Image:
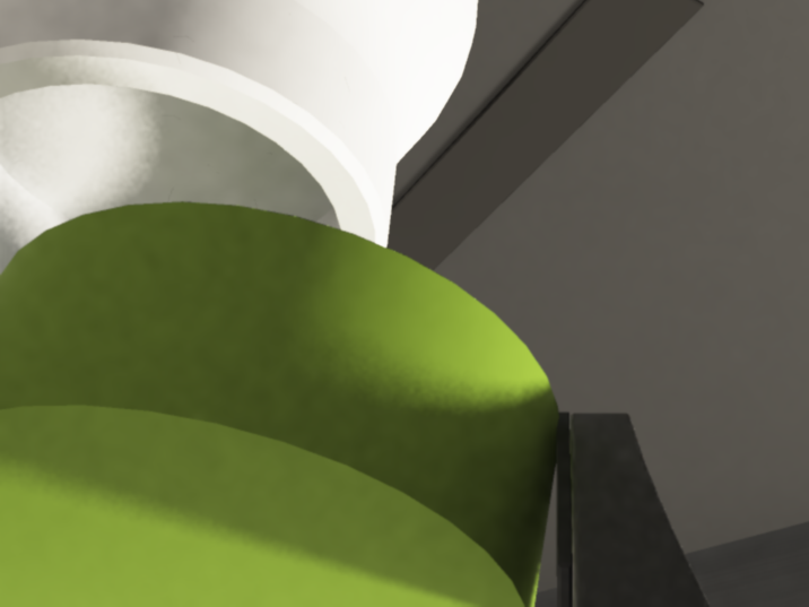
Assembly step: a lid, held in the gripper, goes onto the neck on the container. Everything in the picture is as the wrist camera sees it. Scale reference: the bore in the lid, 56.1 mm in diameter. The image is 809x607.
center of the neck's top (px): (141, 228)
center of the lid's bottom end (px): (279, 394)
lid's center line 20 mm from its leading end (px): (218, 571)
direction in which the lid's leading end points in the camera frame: [0.12, -0.71, 0.69]
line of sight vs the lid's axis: 59°

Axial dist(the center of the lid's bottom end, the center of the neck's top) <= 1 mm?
no
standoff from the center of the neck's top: 18.4 mm
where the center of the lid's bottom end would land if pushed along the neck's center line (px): (303, 256)
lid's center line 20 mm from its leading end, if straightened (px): (248, 576)
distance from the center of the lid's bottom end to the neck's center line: 18.1 mm
